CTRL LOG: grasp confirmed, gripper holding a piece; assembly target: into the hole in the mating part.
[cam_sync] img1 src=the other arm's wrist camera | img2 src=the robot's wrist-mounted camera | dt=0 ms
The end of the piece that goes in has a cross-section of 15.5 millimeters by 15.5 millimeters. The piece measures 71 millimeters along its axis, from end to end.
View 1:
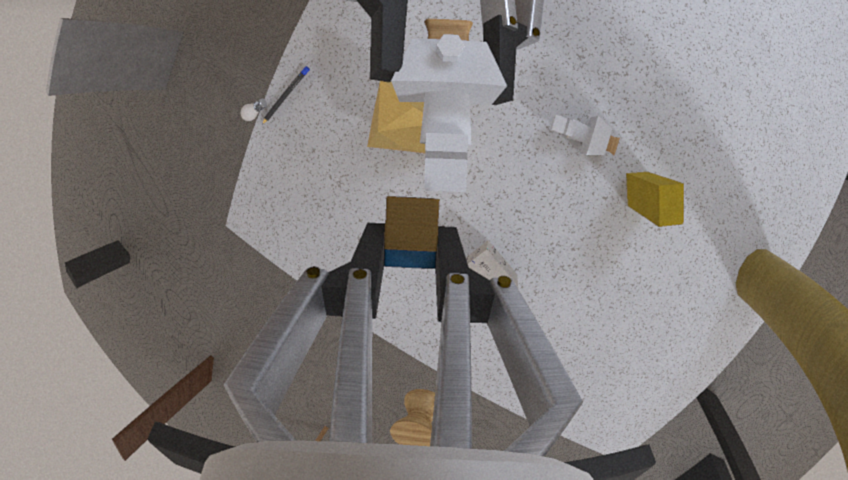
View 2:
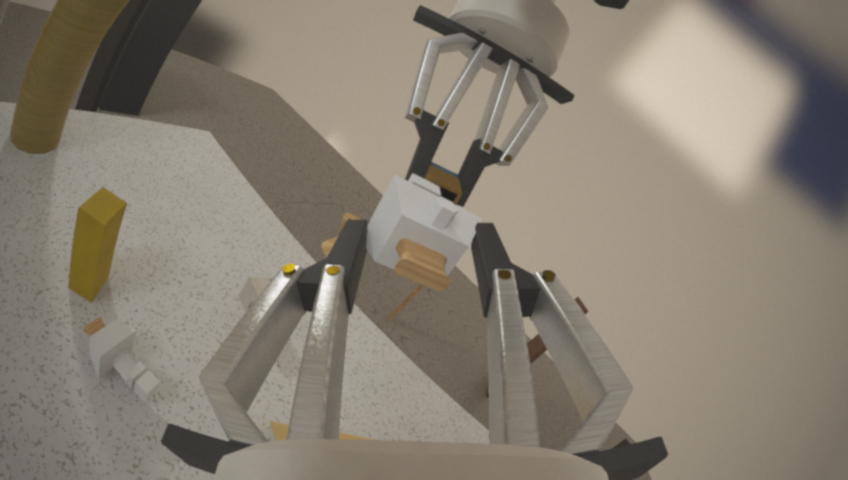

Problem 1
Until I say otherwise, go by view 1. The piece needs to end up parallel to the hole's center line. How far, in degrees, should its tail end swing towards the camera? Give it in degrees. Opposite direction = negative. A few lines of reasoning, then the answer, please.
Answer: If it were straight, the piece would be seen about 91° from end-on
It's seen about 88° from end-on
Its tail end leans 91 - 88 = 3° nearer to the camera, so its tip points further from the camera
=> -3

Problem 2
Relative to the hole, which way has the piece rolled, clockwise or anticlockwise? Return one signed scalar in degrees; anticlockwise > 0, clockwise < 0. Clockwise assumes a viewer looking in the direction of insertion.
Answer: -2

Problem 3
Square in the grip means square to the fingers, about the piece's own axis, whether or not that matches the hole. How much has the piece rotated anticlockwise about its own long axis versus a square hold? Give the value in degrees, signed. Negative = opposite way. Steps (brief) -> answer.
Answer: Across its tip, its midline runs from (425, 190) to (463, 191)
Square in the fingers, that would run from (427, 190) to (460, 191)
So it's rolled about 28° clockwise
=> -28
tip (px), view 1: (444, 190)
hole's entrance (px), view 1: (413, 197)
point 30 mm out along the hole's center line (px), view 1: (417, 122)
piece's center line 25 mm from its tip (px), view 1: (446, 127)
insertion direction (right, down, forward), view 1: [-0.05, 0.99, 0.13]
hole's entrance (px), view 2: (437, 200)
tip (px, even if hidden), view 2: (418, 191)
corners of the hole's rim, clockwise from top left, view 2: (431, 182), (458, 194), (443, 217), (418, 205)
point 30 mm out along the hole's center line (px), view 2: (439, 228)
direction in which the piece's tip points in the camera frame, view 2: [-0.03, -0.52, 0.85]
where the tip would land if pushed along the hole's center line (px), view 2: (418, 189)
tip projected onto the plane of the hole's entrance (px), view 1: (443, 199)

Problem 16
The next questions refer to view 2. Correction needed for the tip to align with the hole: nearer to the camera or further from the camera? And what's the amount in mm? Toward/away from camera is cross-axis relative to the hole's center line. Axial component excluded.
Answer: 6.6 mm further

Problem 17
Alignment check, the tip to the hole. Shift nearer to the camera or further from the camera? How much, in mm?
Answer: 6.6 mm further
